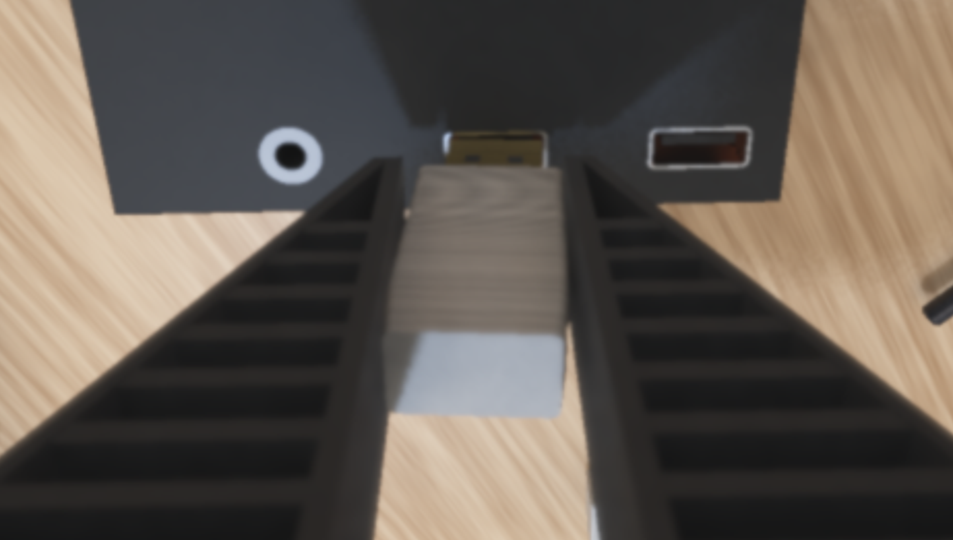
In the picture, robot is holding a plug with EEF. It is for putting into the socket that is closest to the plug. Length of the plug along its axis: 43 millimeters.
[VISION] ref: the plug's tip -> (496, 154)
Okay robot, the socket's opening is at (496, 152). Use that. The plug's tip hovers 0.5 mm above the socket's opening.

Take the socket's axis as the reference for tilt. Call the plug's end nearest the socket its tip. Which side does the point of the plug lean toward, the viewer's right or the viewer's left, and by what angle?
The viewer's right, 4°
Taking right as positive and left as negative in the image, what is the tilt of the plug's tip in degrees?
4°
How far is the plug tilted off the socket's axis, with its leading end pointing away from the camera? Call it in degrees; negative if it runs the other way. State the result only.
0
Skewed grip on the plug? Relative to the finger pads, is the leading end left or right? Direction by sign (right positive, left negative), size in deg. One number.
4
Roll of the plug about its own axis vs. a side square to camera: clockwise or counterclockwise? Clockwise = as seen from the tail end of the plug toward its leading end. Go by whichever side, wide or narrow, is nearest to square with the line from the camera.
counterclockwise
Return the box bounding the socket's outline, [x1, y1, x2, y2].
[447, 133, 544, 170]
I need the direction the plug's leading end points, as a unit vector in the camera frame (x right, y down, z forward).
[0.04, -0.40, 0.91]
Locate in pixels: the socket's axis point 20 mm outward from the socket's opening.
(499, 232)
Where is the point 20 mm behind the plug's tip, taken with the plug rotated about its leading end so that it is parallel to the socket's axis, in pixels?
(499, 236)
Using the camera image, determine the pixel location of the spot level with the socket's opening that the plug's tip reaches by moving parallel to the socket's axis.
(496, 153)
